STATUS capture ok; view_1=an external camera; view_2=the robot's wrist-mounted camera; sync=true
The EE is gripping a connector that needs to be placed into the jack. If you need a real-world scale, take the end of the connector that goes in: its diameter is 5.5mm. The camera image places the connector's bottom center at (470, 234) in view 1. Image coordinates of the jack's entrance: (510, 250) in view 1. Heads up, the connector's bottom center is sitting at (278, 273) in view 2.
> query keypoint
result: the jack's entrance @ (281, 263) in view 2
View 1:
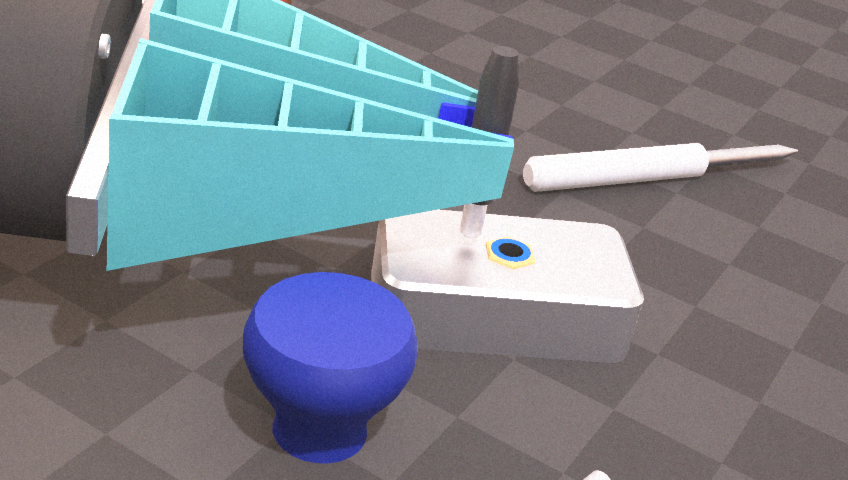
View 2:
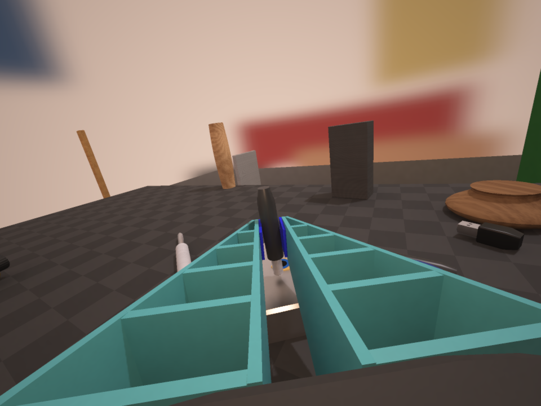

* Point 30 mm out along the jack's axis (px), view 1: (534, 143)
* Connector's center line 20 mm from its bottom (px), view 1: (483, 163)
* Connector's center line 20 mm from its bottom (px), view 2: (272, 240)
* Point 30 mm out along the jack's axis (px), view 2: (274, 217)
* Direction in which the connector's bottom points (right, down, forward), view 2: [0.15, 0.94, 0.30]
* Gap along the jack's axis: 1.5 mm
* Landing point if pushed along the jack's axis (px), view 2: (279, 275)
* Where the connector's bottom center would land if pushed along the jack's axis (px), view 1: (469, 239)

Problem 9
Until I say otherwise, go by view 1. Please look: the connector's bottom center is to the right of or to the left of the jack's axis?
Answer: Left

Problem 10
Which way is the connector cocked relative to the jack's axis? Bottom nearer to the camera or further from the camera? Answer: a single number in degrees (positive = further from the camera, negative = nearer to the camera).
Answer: -1

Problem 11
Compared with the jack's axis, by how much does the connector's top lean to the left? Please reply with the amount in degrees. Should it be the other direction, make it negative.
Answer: 0
